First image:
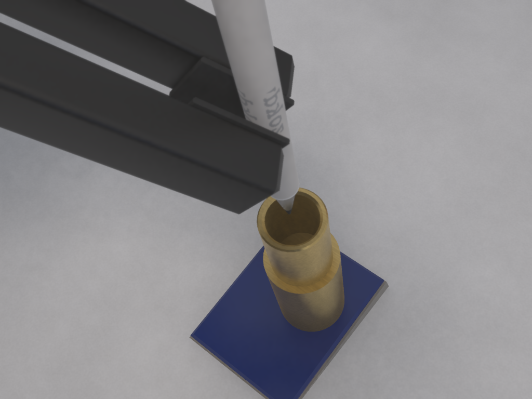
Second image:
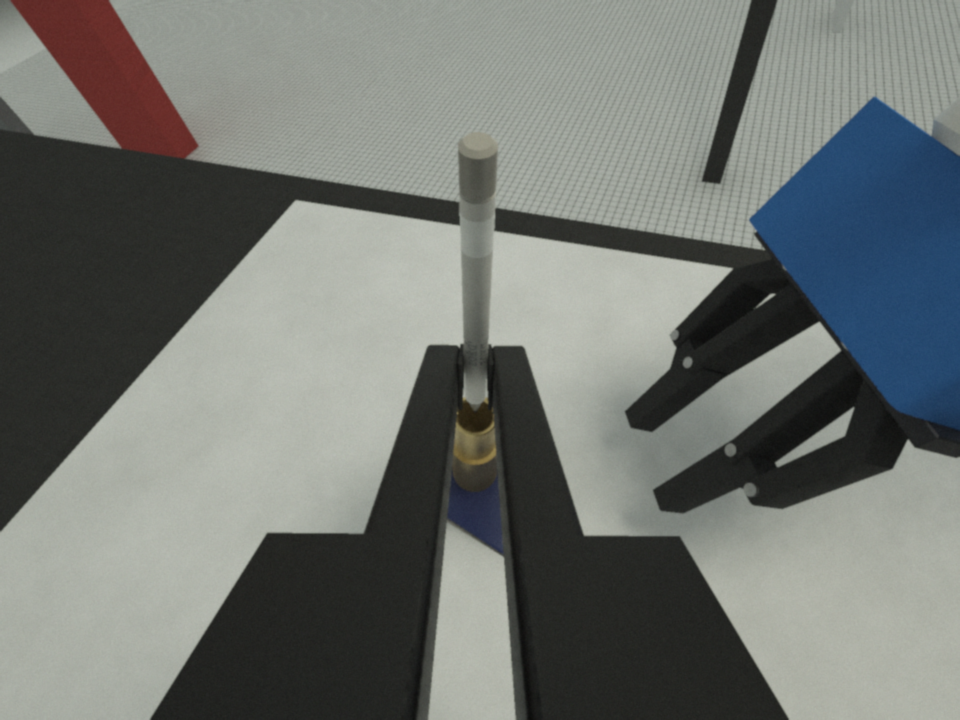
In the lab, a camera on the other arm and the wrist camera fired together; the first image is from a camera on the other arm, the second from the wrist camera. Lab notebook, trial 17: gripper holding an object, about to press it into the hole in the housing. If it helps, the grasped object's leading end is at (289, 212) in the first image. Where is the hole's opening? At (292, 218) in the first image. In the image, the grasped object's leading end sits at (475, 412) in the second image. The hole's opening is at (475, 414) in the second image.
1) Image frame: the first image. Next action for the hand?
It's lined up and straight, so slide it straight in.

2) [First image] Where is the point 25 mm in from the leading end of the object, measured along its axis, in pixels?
(276, 160)

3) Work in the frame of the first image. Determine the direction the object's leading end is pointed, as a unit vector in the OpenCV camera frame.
[0.14, 0.45, 0.88]

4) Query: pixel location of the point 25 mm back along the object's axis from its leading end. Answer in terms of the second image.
(475, 379)

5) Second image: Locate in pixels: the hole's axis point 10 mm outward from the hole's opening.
(475, 402)

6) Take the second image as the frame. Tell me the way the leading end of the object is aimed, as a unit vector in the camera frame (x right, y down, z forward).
[-0.01, 0.52, 0.85]

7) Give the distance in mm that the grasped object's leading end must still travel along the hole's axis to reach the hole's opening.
2.9 mm

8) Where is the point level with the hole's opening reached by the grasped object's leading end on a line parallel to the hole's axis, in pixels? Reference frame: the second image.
(475, 415)

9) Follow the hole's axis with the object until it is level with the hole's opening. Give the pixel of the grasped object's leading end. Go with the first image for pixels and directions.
(290, 218)
